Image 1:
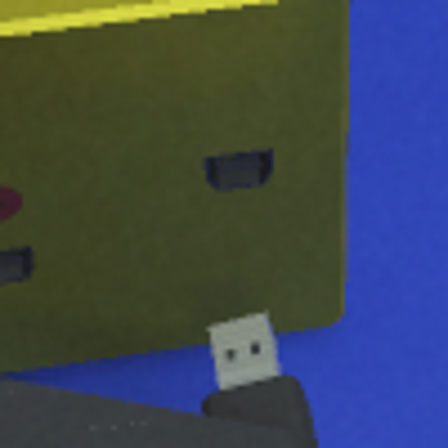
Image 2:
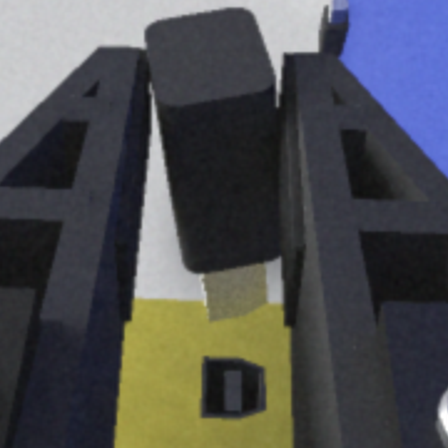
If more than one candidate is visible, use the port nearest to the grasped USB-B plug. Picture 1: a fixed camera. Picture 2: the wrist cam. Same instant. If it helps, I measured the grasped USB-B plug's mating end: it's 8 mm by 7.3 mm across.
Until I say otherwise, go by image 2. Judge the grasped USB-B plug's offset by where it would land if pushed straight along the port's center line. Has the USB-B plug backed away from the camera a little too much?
No
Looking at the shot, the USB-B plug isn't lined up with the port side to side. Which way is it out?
Left
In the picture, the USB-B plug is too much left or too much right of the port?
Too much left
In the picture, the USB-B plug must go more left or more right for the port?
More right
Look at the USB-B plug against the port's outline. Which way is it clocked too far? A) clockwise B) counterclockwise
B
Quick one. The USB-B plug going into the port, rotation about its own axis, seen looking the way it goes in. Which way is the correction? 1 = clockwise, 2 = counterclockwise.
1
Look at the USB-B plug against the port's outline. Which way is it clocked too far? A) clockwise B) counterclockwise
B
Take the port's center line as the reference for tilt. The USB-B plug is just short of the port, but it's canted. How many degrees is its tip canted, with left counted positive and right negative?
-6°
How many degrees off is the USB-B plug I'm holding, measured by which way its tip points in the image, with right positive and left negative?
6°
